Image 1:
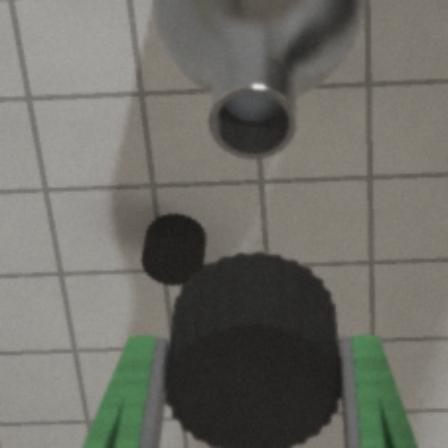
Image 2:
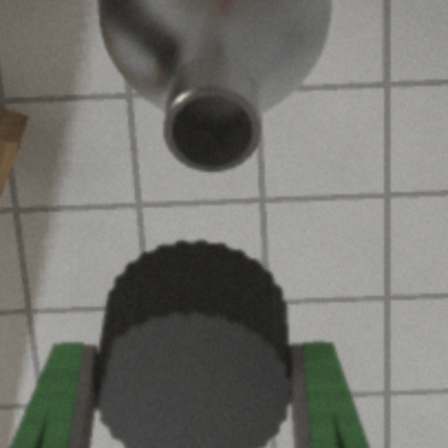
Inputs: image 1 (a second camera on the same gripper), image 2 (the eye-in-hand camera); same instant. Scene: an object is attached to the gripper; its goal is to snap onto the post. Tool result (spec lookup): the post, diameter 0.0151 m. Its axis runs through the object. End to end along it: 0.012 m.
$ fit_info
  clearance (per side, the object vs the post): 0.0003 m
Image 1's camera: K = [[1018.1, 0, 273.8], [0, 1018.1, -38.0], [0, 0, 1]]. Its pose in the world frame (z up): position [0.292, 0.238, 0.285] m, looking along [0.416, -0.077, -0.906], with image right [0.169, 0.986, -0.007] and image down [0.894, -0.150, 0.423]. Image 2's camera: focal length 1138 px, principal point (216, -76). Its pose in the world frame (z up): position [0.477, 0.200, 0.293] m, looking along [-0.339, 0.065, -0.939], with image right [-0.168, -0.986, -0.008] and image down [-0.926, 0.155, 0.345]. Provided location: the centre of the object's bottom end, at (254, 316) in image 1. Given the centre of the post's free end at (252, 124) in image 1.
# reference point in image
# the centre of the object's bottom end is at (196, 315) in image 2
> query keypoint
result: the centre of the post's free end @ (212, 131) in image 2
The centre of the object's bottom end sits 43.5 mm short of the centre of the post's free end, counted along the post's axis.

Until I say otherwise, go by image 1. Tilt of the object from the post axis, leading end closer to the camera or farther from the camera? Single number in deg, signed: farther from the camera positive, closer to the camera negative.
+0.7
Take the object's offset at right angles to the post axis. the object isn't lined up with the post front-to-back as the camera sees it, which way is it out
back, away from the camera
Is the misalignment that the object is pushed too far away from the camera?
Yes
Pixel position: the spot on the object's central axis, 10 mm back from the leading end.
(253, 376)
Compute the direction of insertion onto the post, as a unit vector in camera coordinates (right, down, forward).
[0.01, -0.42, 0.91]
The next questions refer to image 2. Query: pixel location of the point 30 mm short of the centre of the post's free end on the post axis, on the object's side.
(209, 251)
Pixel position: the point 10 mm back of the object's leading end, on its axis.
(192, 377)
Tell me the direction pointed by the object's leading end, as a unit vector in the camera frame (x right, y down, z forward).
[0.02, -0.35, 0.93]
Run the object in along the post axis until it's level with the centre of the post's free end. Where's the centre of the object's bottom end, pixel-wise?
(203, 126)
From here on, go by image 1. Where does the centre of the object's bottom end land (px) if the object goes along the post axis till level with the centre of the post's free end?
(260, 128)
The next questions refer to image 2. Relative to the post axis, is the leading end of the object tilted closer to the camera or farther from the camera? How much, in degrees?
0.7° closer
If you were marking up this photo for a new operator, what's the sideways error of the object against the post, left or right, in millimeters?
Left, 1 mm
